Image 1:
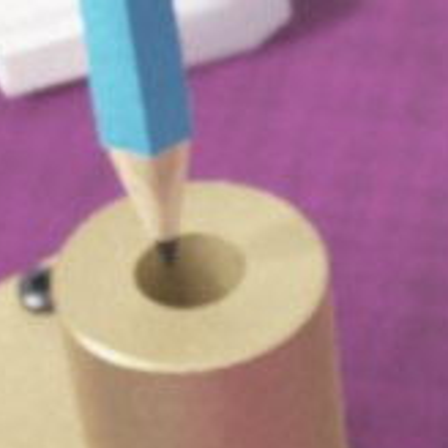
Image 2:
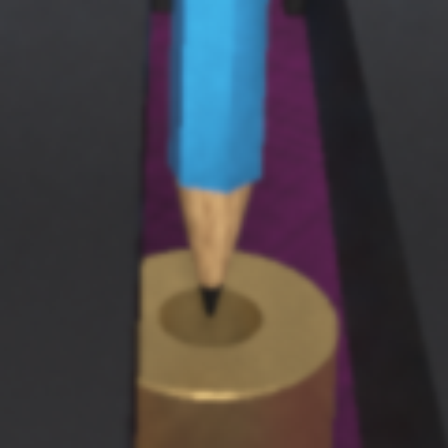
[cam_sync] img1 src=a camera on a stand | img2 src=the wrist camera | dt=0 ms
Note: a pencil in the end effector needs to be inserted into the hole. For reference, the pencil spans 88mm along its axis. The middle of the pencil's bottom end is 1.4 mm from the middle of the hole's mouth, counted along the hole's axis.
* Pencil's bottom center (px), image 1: [169, 263]
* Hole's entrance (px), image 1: [189, 270]
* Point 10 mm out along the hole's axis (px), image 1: [175, 180]
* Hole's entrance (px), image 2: [210, 316]
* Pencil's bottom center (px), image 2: [210, 314]
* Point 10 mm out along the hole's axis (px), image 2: [213, 222]
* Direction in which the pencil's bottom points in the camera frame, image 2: [-0.02, 0.94, 0.34]
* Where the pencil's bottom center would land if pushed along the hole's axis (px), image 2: [209, 326]
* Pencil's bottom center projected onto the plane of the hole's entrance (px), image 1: [171, 275]
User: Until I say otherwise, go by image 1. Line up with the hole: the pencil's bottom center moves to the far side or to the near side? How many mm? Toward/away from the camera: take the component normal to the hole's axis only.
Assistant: 0.3 mm to the far side
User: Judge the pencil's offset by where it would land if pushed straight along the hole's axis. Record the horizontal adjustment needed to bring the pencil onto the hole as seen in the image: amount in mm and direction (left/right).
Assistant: 1.6 mm right
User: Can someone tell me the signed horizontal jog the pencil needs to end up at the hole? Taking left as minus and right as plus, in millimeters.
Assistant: +1.6 mm
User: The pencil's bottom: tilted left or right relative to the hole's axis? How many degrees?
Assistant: 0 degrees
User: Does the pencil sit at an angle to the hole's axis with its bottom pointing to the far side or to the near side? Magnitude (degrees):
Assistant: 0 degrees
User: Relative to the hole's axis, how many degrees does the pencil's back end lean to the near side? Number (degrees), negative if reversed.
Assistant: 0
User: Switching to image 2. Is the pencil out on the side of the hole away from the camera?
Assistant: No
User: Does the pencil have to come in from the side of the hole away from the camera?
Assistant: No
